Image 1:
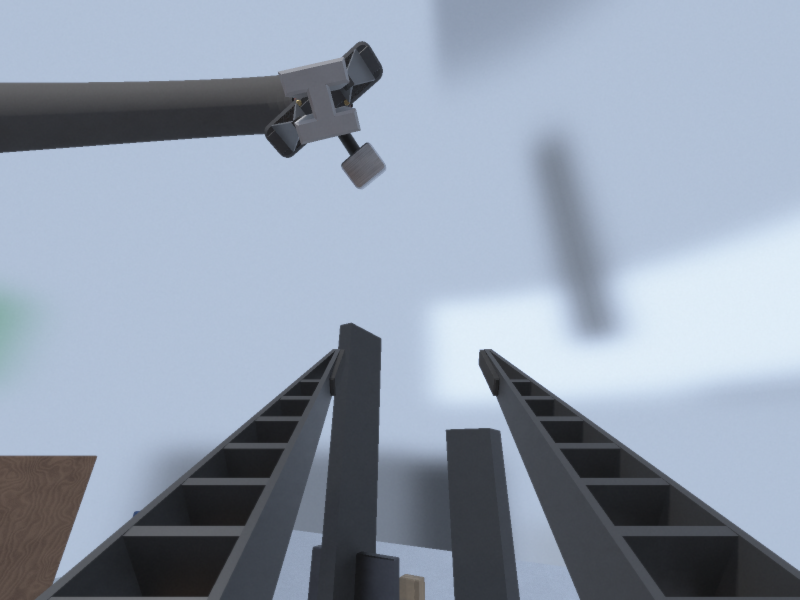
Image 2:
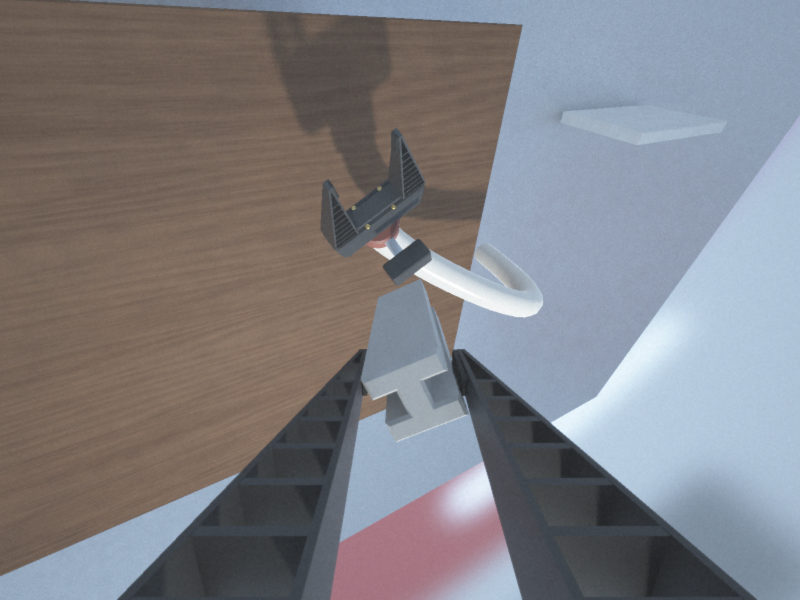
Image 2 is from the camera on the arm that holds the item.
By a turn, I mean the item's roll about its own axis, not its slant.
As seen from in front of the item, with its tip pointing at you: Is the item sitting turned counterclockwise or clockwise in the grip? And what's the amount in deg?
Clockwise, 25°
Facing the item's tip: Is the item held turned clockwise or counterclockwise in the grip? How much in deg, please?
Clockwise, 25°
